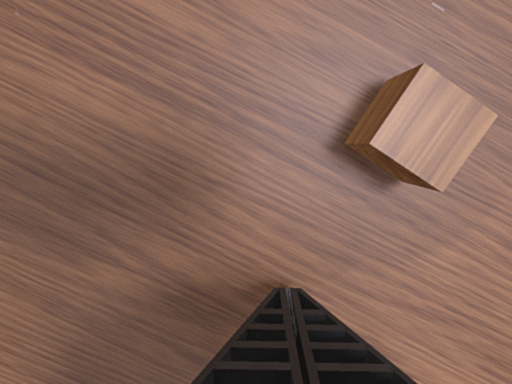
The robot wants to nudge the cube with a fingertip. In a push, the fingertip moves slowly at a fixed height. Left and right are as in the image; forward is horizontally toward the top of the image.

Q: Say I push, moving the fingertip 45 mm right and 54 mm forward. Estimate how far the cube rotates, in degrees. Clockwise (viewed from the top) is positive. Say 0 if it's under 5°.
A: -41

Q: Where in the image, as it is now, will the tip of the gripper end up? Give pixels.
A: (419, 155)
